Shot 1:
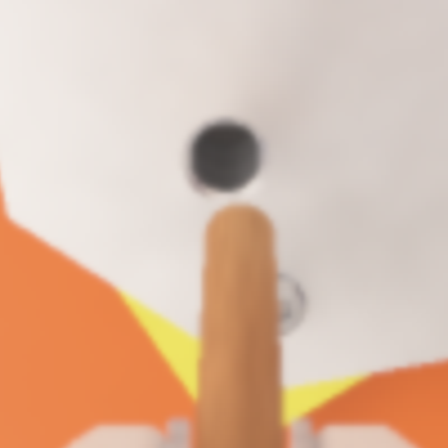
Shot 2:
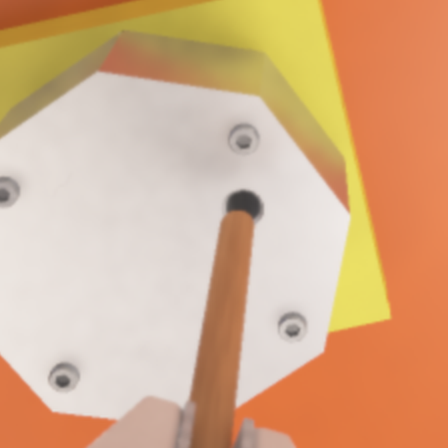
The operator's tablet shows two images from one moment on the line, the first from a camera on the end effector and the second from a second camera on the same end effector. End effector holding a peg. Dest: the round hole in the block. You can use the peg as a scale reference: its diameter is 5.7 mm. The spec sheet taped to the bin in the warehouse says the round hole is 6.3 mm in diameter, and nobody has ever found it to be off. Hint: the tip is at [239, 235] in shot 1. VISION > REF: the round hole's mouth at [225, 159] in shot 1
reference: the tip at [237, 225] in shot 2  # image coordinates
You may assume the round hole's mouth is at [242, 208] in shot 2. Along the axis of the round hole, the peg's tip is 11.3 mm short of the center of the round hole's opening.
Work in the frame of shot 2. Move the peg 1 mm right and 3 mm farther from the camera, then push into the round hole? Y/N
Yes. It's already straight, so go ahead.
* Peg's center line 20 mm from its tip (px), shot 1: [239, 327]
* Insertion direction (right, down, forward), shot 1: [-0.02, -0.21, 0.98]
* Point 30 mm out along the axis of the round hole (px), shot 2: [229, 309]
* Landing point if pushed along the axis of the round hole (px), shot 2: [242, 192]
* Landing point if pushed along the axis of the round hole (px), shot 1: [239, 192]
